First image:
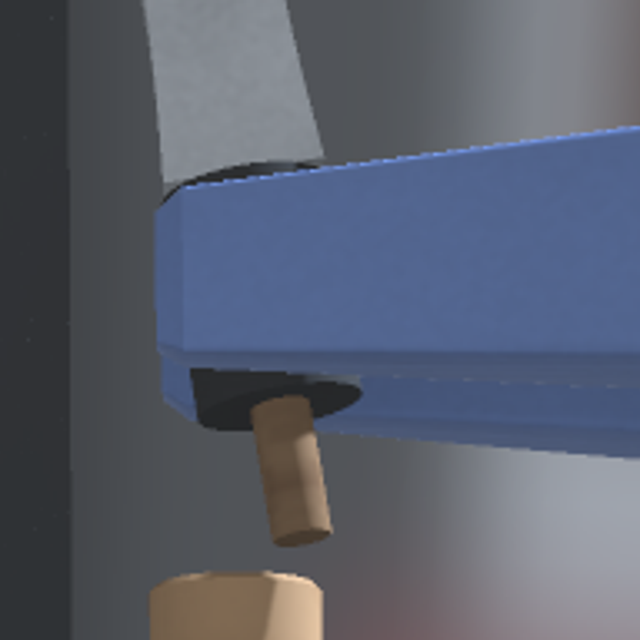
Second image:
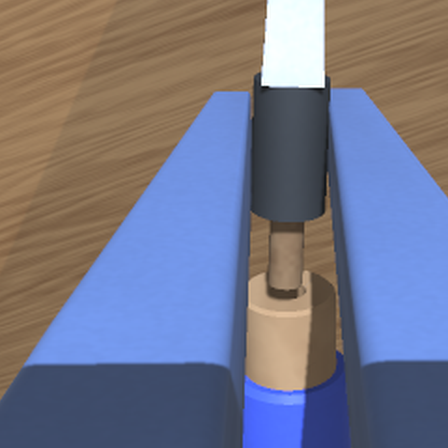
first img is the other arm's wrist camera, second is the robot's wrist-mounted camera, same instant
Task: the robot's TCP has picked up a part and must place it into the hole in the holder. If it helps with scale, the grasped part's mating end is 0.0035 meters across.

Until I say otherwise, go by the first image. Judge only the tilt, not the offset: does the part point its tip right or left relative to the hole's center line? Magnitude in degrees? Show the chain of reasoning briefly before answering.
Tip at (302, 538)
30 mm back along its center line: (220, 51)
If it were straight, that would be at (298, 31)
The difference has a component of 78.1 px left
At about 16.98 px/mm, that's 78.1 / 16.98 = 4.6 mm
Its back end leans asin(4.6 / 30) = 9° that way, so its tip points right
So: 9° right
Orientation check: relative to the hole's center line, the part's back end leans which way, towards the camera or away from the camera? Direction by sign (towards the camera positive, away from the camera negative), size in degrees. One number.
-3
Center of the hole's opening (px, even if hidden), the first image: (235, 586)
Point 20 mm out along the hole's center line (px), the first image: (233, 248)
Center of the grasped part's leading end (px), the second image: (285, 284)
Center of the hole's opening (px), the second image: (287, 289)
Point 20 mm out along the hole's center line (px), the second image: (282, 111)
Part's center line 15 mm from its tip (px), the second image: (290, 139)
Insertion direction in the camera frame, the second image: [0.03, 0.95, 0.32]
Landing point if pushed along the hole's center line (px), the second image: (285, 308)
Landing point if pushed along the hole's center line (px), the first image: (302, 585)
